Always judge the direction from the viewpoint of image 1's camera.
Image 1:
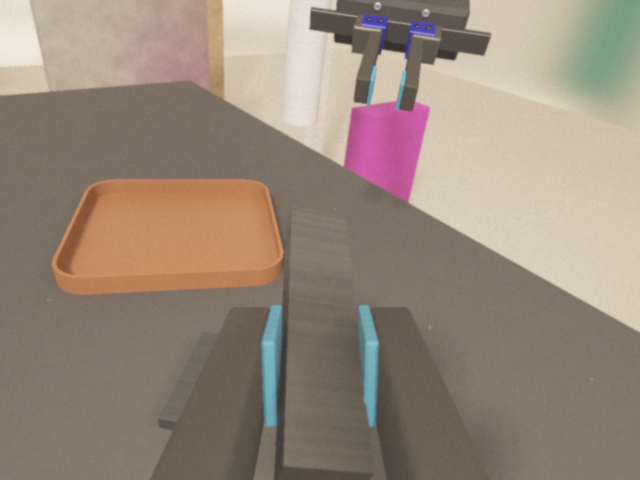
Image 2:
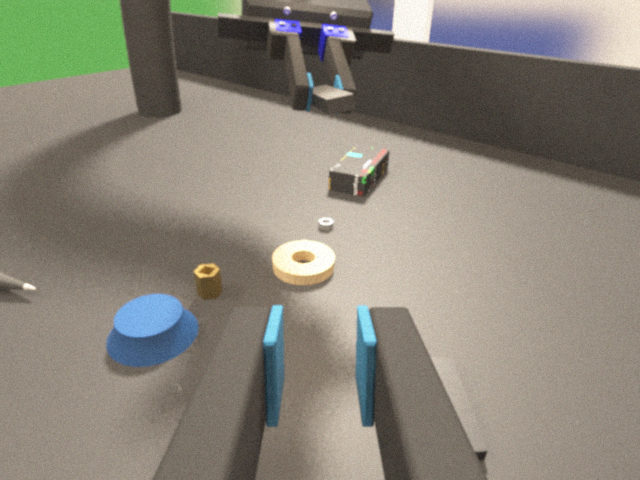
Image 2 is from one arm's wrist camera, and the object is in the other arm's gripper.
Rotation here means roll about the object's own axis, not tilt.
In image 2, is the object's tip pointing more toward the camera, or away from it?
Toward

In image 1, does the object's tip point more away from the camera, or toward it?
Away

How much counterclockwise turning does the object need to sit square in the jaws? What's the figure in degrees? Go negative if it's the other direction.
+15
